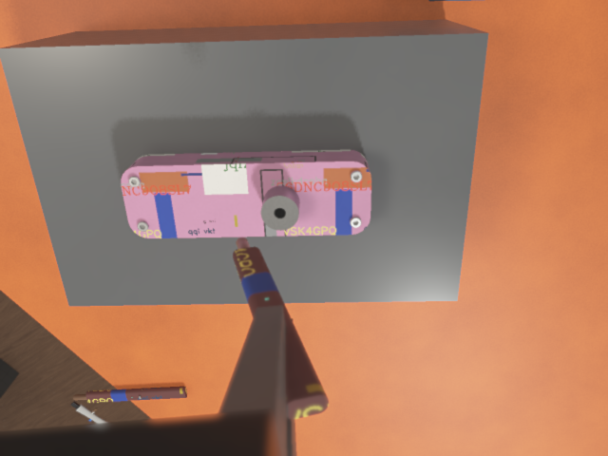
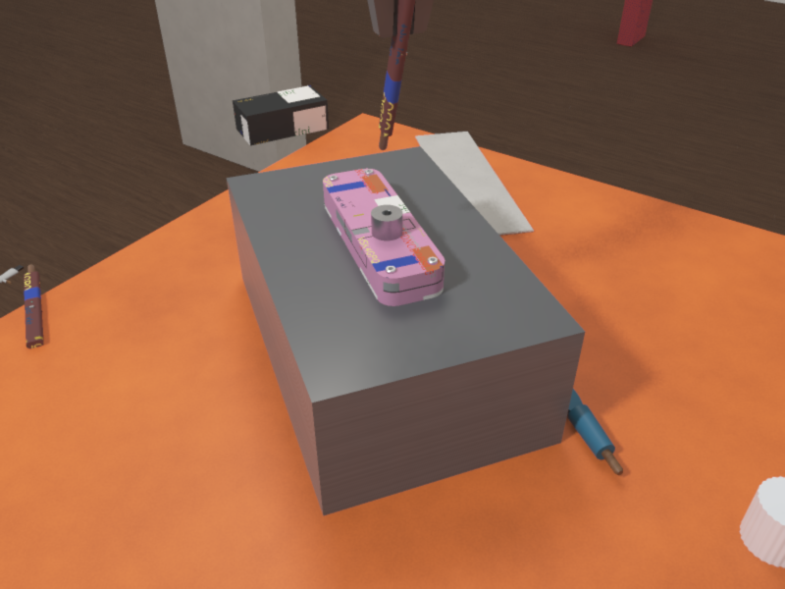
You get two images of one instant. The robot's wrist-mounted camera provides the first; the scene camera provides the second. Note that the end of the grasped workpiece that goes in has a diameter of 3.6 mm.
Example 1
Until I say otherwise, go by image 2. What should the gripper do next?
Tilt the grasped workpiece's tail end 8° left and 15° away from the camera, pivoting on its tip. Shift the grasped workpiece 2 mm right and 10 mm towards the camera. Then guide it straight in.
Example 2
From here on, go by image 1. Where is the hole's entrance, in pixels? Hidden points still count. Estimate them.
(279, 213)
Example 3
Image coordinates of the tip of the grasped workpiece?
(241, 241)
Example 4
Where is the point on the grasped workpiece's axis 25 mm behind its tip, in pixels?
(256, 279)
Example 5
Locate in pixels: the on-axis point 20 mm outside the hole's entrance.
(275, 239)
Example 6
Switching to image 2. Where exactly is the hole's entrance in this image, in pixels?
(386, 212)
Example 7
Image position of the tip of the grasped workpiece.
(382, 148)
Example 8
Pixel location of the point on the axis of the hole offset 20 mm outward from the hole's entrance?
(386, 169)
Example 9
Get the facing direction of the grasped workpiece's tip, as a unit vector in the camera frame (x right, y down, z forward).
[-0.14, 0.60, 0.79]
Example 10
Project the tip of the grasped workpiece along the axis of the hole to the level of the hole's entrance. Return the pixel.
(383, 200)
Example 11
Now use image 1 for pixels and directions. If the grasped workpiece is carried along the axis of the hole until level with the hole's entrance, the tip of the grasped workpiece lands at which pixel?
(250, 209)
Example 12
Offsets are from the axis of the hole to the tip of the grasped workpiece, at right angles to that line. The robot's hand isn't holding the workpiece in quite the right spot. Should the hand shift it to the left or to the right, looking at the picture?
It should shift it to the right.
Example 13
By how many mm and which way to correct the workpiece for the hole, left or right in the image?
10 mm right
